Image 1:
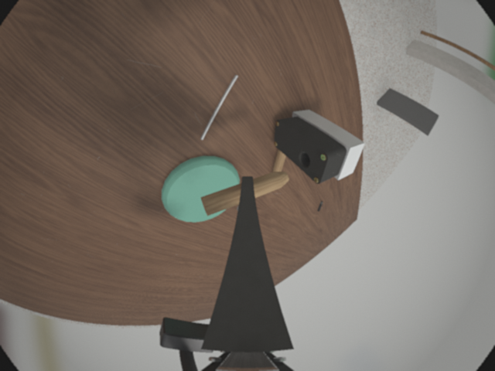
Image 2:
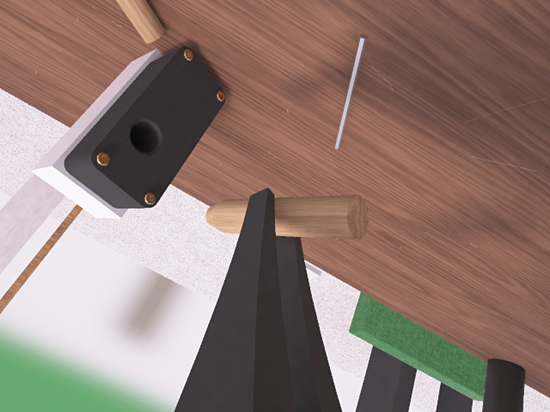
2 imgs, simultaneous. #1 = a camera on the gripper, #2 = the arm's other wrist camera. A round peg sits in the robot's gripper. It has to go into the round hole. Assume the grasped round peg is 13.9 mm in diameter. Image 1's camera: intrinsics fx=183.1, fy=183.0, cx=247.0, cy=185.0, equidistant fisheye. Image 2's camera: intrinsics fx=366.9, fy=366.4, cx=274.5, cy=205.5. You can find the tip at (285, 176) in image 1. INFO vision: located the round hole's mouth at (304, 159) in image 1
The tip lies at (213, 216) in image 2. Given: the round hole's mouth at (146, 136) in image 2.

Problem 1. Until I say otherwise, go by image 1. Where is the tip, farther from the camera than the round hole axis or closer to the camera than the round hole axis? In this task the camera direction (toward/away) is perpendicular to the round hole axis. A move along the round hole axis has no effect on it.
Closer

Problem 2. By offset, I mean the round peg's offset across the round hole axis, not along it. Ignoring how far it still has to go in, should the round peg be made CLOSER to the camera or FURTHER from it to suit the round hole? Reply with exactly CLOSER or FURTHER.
FURTHER

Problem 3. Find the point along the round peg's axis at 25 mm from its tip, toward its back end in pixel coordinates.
(258, 186)

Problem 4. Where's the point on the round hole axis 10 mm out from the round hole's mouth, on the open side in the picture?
(297, 162)

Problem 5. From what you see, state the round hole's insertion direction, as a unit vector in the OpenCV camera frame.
[0.89, -0.32, 0.32]

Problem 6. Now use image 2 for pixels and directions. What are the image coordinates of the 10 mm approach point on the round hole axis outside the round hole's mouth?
(156, 134)

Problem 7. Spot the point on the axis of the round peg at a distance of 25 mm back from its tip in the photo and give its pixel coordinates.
(256, 216)

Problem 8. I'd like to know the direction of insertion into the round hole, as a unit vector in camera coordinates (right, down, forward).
[-0.76, 0.01, 0.65]

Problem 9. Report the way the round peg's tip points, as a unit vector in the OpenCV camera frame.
[-0.76, 0.01, 0.65]

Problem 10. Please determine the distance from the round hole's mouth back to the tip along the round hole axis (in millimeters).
56.6

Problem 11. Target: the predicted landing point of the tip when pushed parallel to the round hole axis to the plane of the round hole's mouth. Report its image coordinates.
(143, 215)

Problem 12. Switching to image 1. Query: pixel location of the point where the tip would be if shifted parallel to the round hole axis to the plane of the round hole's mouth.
(331, 159)
